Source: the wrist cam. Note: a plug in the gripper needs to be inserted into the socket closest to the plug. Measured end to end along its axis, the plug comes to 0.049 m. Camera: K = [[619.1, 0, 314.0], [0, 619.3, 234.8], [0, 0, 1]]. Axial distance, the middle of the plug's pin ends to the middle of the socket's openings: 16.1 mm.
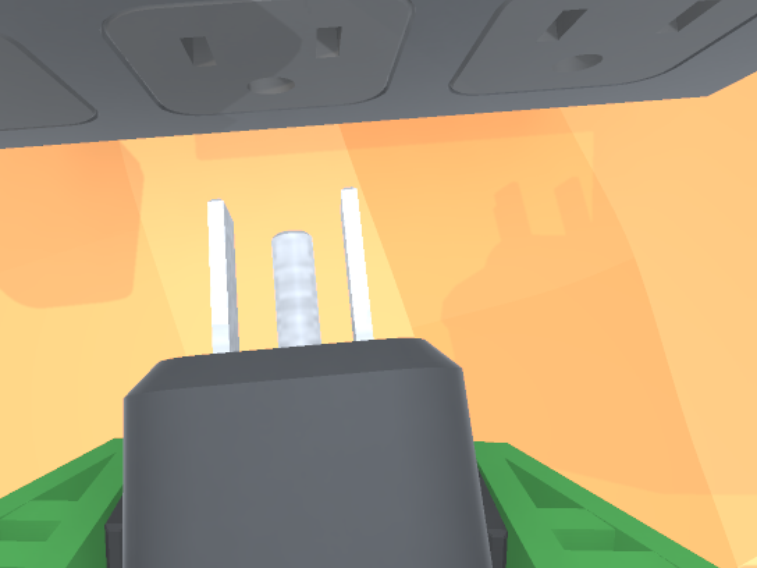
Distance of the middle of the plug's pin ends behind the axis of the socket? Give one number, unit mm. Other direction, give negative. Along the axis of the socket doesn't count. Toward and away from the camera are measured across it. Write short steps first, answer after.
Leading end at (287, 219), socket at (267, 67)
Gap along the axis ≈ 16.1 mm
Pushed straight in, it lands at (277, 74)
Its miss has a component of 7.8 px away from the viewer
Scale that way ≈ 3.4 px/mm
Offset = 7.8 / 3.4 = 2.3 mm
So: 2.3
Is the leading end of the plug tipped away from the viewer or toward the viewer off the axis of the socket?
away
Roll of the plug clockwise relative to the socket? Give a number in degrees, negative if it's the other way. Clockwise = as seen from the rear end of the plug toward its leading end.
-1
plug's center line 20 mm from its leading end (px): (302, 411)
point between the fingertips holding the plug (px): (309, 459)
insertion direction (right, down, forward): [-0.08, -0.99, 0.10]
